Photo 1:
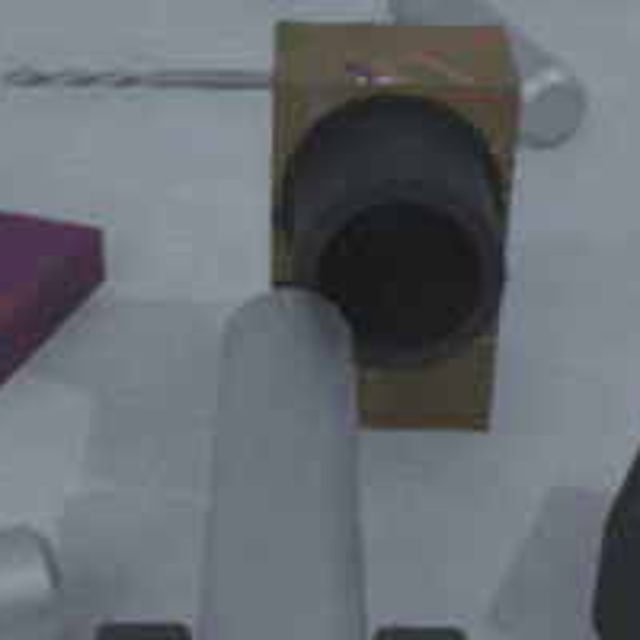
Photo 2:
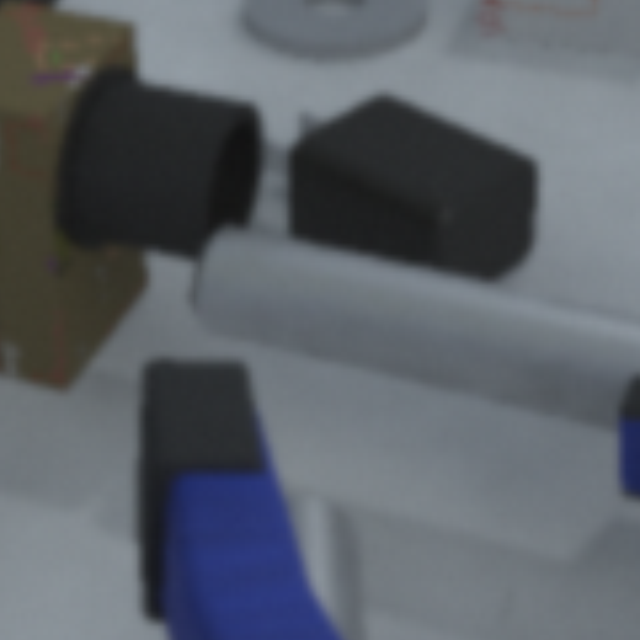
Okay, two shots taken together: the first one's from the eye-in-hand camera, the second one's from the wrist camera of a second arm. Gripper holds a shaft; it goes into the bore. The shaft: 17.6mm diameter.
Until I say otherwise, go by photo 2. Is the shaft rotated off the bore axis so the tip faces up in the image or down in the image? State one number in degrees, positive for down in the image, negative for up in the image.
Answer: 0

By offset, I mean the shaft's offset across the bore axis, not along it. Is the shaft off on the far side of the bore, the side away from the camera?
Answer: No

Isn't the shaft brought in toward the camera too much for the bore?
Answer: Yes

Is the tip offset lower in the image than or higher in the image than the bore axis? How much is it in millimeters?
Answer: 15.8 mm lower

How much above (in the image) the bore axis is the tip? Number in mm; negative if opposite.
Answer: -15.8

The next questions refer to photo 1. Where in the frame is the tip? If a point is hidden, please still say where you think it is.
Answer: [287, 340]

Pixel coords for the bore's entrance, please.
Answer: [399, 279]

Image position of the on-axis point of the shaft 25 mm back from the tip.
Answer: [285, 440]

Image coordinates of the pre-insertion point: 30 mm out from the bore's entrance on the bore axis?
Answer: [411, 395]

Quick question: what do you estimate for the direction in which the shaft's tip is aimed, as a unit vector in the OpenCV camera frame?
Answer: [-0.01, -0.55, 0.83]

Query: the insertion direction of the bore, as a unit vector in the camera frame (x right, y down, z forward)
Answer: [-0.01, -0.55, 0.83]

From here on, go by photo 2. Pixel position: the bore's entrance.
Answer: [233, 184]

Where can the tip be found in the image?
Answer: [206, 276]

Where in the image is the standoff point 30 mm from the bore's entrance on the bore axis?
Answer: [407, 220]

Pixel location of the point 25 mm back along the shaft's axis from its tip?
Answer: [352, 310]

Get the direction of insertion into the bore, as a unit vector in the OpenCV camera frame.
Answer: [-0.89, -0.19, 0.41]

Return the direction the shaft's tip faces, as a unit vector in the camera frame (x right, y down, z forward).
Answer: [-0.89, -0.19, 0.41]

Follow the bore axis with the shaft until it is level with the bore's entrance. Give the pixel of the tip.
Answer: [200, 275]

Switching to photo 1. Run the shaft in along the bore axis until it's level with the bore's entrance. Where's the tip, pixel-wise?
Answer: [287, 336]
